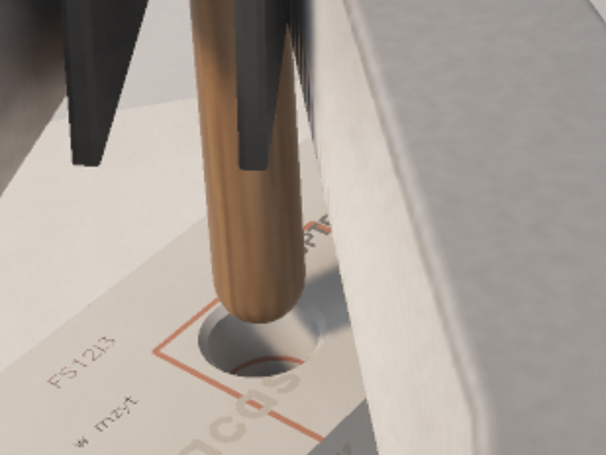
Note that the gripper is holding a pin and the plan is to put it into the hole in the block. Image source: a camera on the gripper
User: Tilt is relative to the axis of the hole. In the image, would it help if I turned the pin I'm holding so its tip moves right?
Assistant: Yes
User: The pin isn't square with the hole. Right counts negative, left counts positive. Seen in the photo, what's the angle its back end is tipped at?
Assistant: -3°
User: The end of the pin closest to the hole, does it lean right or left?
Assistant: It leans left.
